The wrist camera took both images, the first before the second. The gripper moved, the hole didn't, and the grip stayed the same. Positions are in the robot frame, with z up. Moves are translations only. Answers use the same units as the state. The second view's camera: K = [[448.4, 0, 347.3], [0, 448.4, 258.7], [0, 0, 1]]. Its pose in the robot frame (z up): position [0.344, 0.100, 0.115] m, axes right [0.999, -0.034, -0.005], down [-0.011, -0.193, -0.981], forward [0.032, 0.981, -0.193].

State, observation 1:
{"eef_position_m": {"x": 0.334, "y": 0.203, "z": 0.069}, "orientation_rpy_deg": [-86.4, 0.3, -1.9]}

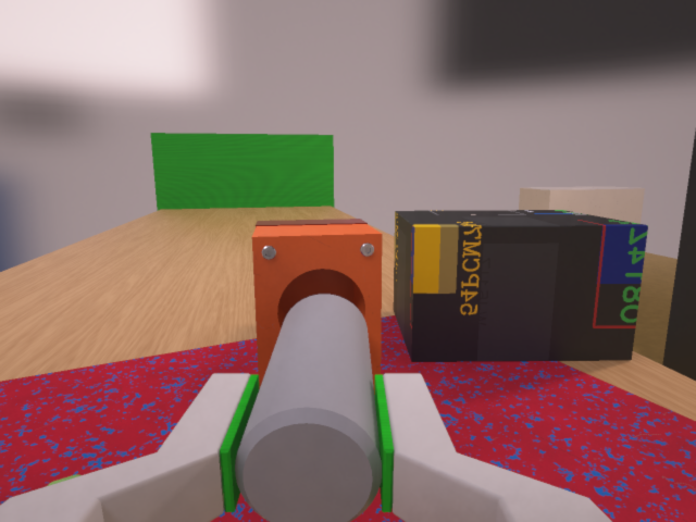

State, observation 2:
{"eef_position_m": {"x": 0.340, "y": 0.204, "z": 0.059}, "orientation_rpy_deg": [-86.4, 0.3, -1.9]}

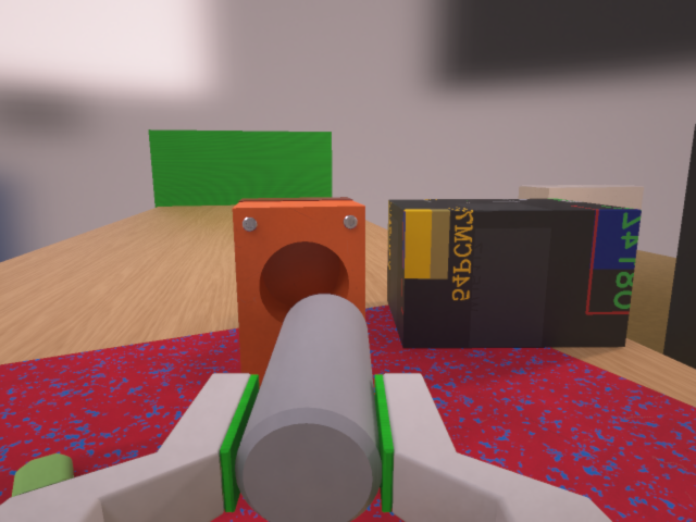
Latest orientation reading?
[-86.4, 0.3, -1.9]
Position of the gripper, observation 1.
{"x": 0.334, "y": 0.203, "z": 0.069}
